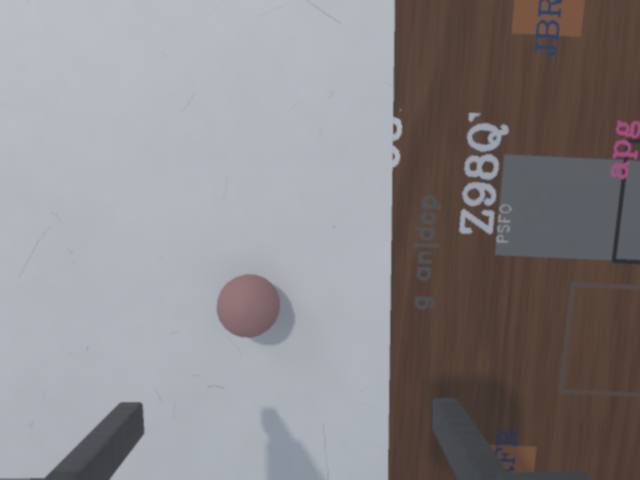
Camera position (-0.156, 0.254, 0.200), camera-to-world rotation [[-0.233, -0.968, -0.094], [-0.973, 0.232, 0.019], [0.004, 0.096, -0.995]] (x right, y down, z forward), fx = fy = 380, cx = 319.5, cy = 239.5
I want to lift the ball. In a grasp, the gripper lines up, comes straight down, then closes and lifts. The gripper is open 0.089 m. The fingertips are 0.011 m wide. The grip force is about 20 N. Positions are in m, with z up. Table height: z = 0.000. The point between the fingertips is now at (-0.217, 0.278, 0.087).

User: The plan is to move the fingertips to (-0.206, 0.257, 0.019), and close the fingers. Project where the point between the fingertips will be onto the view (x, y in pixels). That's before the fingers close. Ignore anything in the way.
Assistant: (336, 304)

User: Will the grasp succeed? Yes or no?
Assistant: No

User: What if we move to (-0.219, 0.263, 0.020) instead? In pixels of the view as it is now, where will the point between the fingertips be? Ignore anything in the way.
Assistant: (332, 335)

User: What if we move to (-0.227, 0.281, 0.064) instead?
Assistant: (294, 406)

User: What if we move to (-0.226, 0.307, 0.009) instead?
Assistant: (250, 358)

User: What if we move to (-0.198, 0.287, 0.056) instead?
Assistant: (261, 329)

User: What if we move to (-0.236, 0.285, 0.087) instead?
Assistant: (282, 474)

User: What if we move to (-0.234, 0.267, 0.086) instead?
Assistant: (336, 453)

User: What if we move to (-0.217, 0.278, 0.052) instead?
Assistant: (295, 367)

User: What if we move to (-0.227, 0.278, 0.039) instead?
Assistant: (302, 374)
